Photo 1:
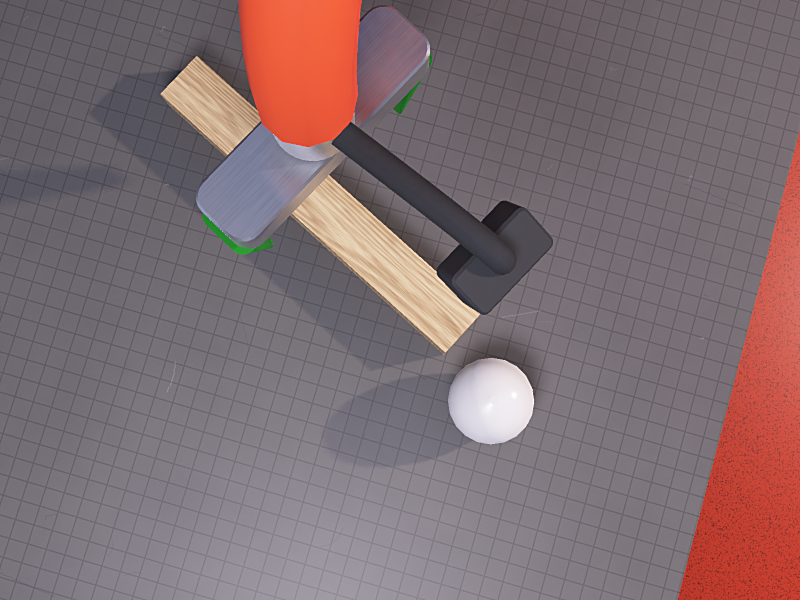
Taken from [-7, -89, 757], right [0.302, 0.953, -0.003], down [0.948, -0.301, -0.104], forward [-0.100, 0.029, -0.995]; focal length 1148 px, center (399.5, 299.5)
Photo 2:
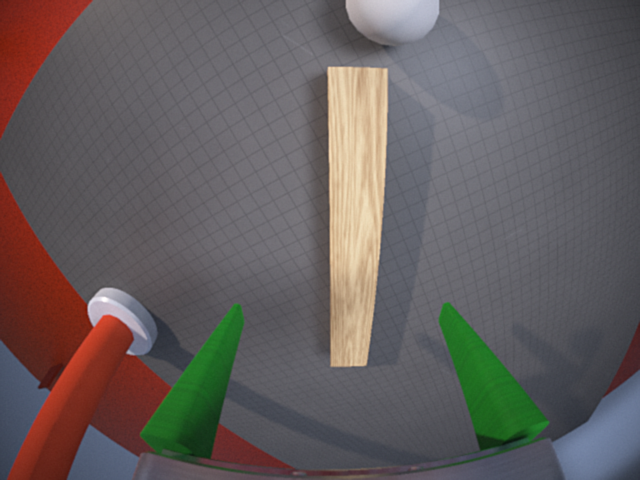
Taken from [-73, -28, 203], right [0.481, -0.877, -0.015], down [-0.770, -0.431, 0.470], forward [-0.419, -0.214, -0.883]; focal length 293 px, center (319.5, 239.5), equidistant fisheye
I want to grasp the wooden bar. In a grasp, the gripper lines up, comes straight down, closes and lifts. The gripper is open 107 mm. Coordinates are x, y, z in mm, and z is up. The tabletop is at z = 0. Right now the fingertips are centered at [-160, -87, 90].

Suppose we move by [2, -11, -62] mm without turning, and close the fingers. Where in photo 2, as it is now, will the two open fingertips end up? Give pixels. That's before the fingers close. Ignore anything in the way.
[278, 258] and [426, 258]

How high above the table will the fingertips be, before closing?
28 mm

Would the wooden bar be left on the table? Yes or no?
Yes
